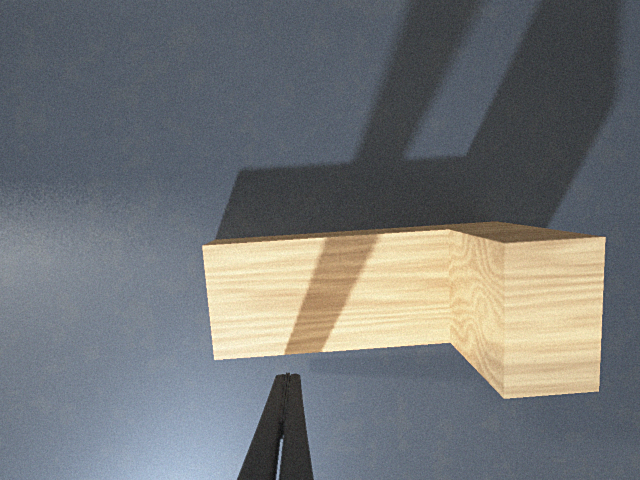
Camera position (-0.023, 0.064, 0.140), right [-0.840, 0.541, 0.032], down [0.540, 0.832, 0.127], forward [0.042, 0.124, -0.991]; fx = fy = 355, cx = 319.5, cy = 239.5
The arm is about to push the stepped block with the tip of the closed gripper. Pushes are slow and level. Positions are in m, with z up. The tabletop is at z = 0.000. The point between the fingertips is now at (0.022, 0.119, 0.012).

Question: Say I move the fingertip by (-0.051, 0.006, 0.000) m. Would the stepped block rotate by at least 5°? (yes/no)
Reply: no
